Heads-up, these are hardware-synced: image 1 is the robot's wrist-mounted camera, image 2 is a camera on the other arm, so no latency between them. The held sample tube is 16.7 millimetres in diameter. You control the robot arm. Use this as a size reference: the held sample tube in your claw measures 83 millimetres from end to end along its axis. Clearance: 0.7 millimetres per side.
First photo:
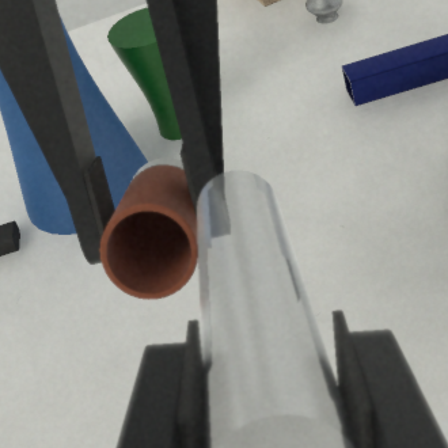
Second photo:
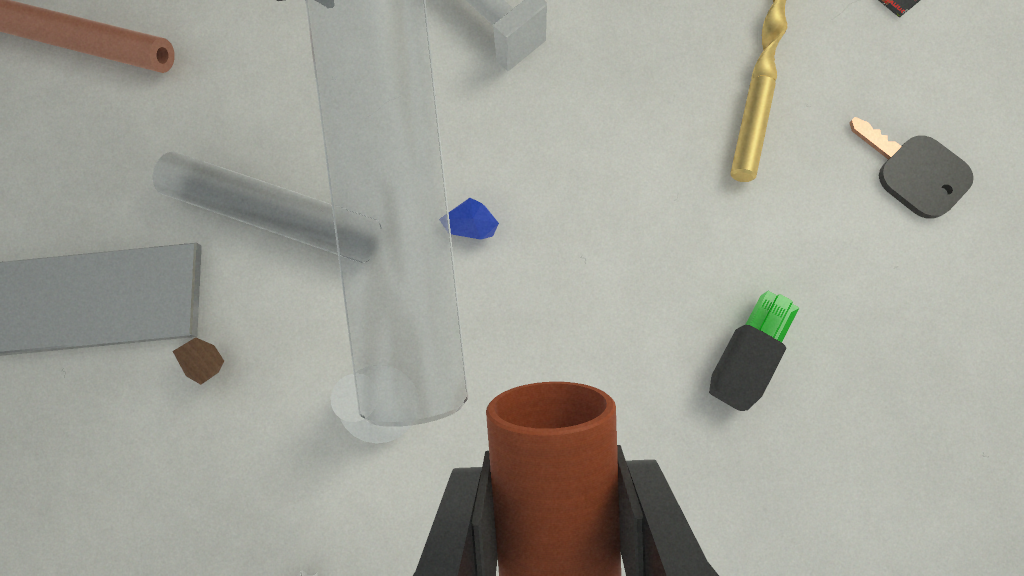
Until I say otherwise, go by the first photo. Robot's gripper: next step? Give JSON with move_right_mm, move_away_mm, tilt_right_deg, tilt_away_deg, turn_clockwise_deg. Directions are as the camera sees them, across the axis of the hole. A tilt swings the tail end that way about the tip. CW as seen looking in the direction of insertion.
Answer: {"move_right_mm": -16.6, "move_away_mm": 13.9, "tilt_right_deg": -4, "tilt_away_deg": -4, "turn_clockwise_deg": 0}
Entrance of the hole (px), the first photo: [148, 252]
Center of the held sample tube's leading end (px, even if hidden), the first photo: [237, 207]
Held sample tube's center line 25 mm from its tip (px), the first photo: [245, 257]
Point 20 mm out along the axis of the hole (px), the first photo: [137, 287]
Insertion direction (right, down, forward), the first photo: [0.07, -0.11, 0.99]
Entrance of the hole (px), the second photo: [550, 404]
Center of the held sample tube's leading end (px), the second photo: [415, 409]
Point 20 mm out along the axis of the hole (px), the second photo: [543, 283]
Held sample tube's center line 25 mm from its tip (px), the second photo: [395, 247]
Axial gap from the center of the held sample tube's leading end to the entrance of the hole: 2.7 mm
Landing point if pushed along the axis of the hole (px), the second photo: [416, 425]
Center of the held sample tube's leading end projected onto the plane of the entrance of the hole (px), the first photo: [237, 204]
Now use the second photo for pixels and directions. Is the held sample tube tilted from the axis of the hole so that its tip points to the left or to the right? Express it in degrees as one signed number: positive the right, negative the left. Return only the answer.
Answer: +1
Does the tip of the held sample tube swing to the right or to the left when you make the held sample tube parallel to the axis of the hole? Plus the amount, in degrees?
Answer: Left, 1°
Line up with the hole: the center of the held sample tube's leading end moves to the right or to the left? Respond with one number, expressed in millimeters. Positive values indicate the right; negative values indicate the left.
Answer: +21.3
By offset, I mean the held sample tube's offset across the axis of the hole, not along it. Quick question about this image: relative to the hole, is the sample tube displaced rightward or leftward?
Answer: It's displaced leftward.
